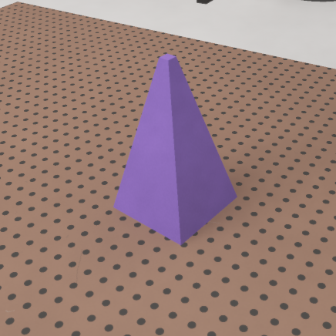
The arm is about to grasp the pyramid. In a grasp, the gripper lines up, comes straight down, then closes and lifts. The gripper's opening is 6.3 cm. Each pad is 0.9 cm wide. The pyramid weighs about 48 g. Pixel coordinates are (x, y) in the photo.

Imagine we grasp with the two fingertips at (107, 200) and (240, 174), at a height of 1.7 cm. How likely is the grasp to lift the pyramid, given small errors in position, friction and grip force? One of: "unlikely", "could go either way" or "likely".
could go either way
